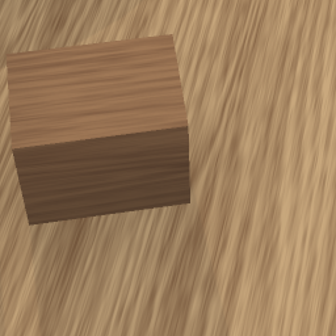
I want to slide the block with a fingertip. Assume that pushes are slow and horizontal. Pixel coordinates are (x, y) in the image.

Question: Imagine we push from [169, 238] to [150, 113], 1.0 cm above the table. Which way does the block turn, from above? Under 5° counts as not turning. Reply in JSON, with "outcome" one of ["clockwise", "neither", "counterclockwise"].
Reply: {"outcome": "counterclockwise"}
